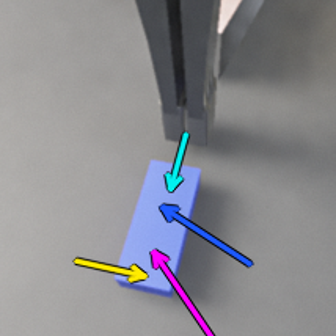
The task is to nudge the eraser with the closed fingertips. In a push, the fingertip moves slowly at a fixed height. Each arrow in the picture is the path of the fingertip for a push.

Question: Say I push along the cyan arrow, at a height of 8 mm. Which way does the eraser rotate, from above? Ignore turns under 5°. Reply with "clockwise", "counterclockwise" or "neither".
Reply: neither
